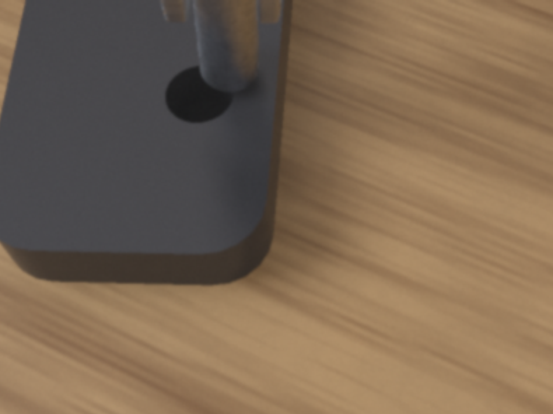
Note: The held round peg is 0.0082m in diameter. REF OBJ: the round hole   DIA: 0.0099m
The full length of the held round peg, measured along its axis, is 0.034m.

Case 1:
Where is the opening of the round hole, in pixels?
(199,93)
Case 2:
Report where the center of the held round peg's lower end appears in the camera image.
(229,67)
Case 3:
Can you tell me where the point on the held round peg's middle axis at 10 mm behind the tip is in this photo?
(226,20)
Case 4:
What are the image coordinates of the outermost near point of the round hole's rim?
(206,122)
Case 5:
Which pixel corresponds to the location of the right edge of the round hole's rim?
(233,85)
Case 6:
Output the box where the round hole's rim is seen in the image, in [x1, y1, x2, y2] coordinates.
[164, 65, 234, 122]
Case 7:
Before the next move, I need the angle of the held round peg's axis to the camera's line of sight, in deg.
36
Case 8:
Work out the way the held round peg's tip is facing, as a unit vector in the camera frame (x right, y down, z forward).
[-0.04, 0.36, 0.93]
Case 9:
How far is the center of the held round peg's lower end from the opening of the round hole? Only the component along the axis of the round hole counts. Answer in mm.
1.6 mm
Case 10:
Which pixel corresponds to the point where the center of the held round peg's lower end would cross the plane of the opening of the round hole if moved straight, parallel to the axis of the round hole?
(231,74)
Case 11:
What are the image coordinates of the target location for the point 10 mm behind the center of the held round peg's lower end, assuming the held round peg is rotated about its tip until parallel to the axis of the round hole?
(218,18)
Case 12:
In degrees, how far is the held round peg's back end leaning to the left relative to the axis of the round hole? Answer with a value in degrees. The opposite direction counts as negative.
-5
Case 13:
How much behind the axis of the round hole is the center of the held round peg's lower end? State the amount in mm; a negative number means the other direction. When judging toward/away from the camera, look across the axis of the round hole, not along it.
2.1
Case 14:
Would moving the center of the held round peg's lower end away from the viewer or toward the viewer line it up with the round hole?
toward
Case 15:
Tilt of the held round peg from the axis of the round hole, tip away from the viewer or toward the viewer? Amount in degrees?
3° away
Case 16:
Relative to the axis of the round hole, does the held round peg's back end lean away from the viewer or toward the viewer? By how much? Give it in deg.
3° toward
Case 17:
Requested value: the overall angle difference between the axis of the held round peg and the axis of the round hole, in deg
6
